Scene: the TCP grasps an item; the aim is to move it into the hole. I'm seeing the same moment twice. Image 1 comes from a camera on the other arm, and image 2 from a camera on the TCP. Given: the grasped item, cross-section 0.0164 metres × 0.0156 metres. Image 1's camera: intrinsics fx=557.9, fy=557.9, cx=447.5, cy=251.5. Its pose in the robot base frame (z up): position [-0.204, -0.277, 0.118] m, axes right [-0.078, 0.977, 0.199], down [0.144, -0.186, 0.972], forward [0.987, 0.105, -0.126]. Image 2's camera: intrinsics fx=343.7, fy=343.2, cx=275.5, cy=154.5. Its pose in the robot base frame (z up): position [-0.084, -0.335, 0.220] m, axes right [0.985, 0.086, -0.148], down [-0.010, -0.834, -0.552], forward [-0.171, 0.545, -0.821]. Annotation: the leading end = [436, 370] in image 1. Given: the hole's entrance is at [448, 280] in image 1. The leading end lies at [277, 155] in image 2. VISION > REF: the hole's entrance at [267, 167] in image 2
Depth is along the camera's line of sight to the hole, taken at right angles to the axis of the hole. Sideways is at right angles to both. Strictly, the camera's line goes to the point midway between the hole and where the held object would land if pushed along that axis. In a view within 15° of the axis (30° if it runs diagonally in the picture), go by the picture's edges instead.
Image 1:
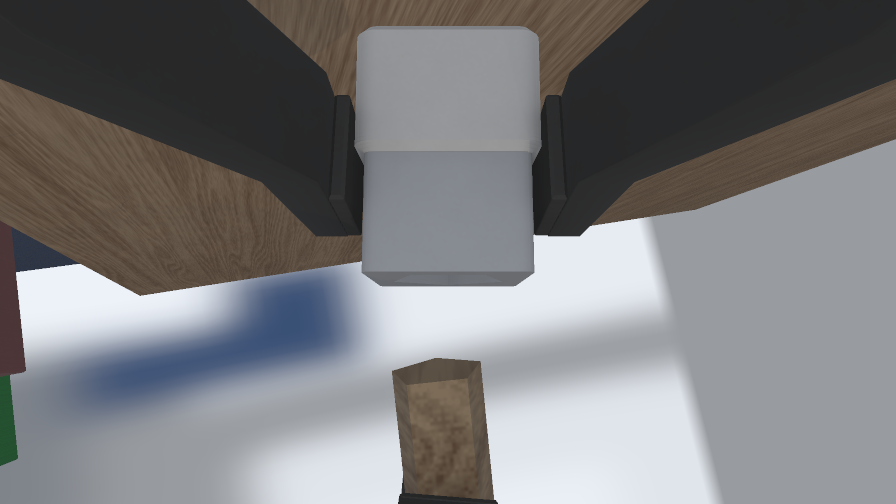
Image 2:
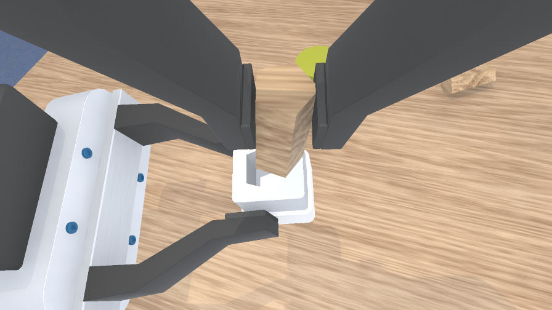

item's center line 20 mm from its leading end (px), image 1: [447, 477]
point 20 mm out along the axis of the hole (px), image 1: [448, 399]
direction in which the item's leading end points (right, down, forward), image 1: [-0.10, -0.99, -0.07]
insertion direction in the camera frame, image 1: [0.00, -0.99, 0.15]
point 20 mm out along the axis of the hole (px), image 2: [255, 146]
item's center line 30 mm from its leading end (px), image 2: [283, 100]
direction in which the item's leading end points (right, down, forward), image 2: [-0.05, 0.47, 0.88]
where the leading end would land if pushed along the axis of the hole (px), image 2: [283, 170]
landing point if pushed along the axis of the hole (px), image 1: [436, 283]
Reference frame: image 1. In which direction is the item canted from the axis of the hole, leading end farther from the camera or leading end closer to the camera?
closer
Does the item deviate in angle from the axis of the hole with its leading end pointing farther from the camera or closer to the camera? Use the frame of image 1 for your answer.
closer
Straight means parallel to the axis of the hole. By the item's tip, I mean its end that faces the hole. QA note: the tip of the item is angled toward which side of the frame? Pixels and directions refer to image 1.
Left
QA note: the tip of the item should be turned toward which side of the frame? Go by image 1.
Right
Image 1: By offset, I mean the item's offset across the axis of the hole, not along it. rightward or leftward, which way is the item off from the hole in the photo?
leftward
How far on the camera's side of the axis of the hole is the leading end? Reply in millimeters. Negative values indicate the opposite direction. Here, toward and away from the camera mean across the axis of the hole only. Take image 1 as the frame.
-6.3
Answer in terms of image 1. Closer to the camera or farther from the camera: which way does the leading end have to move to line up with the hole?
closer
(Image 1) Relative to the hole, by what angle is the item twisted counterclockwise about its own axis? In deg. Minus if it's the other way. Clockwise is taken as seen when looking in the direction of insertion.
-1
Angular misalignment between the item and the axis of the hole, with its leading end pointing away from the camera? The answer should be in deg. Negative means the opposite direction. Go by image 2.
-1
